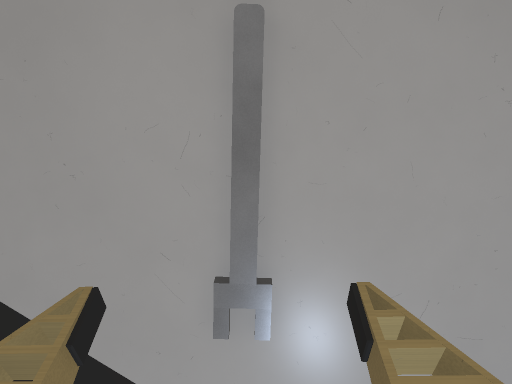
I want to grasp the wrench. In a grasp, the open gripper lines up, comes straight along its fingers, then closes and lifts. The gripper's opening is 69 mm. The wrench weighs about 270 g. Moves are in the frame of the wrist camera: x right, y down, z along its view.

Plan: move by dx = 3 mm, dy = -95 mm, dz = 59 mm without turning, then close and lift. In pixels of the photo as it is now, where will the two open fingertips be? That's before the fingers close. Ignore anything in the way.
(165, 45) and (319, 42)

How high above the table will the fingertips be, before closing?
44 mm

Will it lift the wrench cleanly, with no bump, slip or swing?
No.

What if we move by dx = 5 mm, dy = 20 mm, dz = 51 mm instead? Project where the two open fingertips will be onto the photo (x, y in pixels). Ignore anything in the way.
(166, 306) and (327, 304)

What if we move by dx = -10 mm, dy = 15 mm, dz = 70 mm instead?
(144, 285) and (288, 283)

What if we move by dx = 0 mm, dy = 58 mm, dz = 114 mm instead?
(184, 336) and (298, 334)

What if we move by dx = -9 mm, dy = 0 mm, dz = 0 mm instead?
(72, 296) and (317, 292)

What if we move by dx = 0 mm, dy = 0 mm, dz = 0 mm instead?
(102, 296) and (347, 292)

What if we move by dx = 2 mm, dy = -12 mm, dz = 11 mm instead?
(125, 247) and (345, 243)

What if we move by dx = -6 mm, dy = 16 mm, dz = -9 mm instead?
(62, 370) and (333, 366)

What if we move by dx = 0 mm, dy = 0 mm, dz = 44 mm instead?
(150, 264) and (319, 261)
